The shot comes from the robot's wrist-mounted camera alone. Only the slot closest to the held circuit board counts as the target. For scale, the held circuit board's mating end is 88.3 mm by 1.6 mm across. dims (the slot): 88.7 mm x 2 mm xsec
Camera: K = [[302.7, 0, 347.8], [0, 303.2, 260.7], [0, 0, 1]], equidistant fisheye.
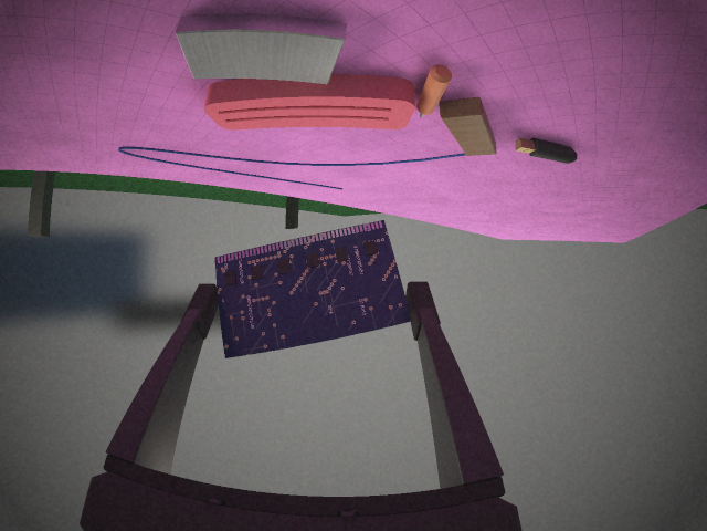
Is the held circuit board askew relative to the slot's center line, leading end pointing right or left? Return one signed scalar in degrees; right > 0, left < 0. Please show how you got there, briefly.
Leading end at (297, 238)
50 mm back along its center line: (315, 339)
If it were straight, that would be at (295, 337)
The difference has a component of 18.5 px right
At about 2.08 px/mm, that's 18.5 / 2.08 = 8.9 mm
Its tail end leans asin(8.9 / 50) = 10° that way, so its leading end points left
Answer: -10
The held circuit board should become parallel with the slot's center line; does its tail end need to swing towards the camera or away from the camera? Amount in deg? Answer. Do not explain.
23° away
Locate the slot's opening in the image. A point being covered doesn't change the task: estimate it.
(303, 116)
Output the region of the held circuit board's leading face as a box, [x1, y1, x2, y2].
[218, 220, 379, 257]
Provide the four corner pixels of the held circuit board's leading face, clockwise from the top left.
(218, 256), (379, 220), (379, 222), (219, 257)
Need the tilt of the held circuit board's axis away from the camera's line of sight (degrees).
65
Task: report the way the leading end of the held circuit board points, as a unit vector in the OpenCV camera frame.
[-0.21, -0.92, 0.32]
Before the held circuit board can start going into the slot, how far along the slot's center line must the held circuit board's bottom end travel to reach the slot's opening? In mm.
64.6 mm
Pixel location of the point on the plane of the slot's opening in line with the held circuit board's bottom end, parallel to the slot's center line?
(303, 116)
